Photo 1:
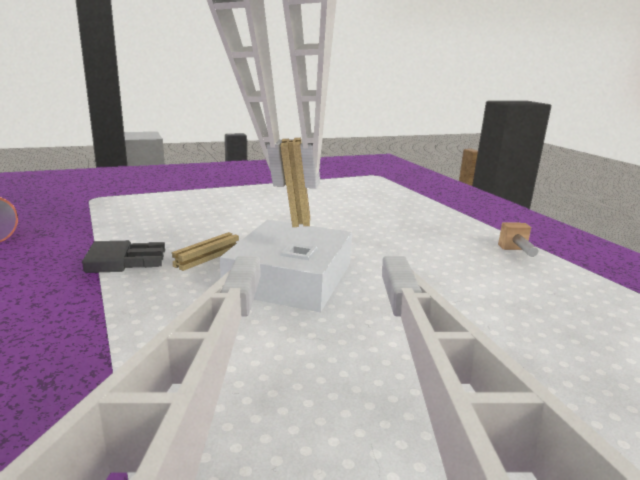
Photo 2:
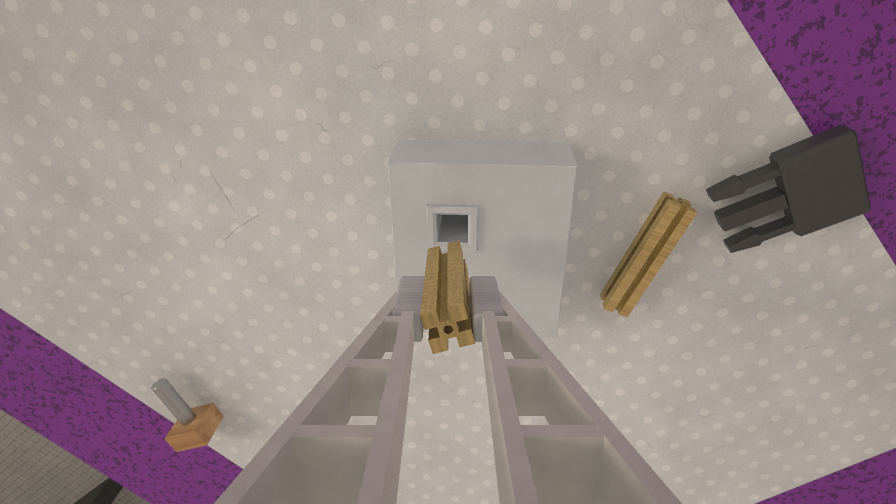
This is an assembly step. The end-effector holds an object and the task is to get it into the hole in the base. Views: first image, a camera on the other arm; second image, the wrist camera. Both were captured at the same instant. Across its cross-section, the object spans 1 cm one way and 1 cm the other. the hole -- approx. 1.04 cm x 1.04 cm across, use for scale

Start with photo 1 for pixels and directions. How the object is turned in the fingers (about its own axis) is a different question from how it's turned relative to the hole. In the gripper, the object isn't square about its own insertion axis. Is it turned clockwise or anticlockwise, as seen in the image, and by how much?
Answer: anticlockwise, 16°
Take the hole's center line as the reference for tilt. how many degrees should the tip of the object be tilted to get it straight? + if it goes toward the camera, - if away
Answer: +10°
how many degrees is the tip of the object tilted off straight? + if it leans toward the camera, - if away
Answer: -10°
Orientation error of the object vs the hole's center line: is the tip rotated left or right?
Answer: Right
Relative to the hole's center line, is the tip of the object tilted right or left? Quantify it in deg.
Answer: Right, 8°
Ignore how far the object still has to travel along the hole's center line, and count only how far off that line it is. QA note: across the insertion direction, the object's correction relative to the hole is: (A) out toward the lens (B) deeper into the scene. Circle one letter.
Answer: A
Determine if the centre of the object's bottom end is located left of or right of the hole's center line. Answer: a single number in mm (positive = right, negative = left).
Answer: +0.7
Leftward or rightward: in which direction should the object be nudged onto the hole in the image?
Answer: Leftward
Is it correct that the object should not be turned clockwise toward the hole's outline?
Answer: No
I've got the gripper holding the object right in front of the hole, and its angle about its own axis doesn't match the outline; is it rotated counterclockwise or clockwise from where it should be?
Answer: It's rotated 16° counterclockwise from where it should be.
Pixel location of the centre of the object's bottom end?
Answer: [301, 222]
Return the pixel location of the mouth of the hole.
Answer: [299, 249]
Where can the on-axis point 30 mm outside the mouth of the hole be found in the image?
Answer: [300, 198]
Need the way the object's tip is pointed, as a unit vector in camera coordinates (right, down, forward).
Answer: [0.09, 0.85, 0.52]
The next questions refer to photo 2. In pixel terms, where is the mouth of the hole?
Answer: [452, 230]
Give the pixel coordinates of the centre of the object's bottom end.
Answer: [448, 259]
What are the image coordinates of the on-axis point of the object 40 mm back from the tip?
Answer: [448, 314]
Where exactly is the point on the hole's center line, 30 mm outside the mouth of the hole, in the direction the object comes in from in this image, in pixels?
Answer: [444, 279]
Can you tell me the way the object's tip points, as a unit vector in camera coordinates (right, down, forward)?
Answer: [0.00, -0.31, 0.95]
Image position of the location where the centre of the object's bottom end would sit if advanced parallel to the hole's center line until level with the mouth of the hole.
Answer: [451, 235]
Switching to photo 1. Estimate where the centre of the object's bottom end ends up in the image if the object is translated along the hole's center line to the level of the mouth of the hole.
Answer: [300, 247]
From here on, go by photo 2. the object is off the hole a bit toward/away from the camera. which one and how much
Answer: away, 2.0 mm
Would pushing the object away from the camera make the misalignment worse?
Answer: Yes
